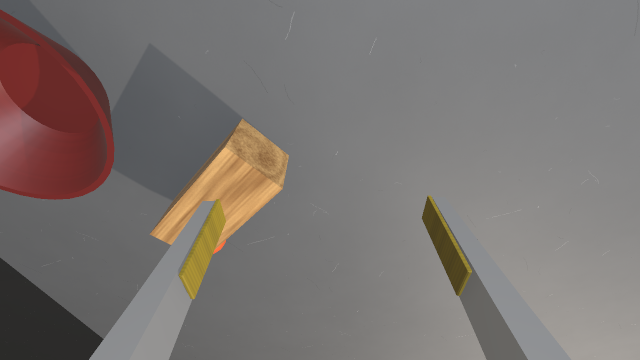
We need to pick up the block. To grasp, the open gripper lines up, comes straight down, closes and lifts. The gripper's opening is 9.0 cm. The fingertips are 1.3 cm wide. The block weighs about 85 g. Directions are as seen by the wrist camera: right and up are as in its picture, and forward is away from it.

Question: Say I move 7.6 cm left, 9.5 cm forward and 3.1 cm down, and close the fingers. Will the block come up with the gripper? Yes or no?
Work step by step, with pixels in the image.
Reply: Open fingertips: (171, 235) and (283, 234)
Their height above the table: 1.4 cm
Way in: clear.
The fingers overlap it by 2.5 cm from their tips.
They meet a corner or a slope.
That's too steep for friction to hold.
Answer: No
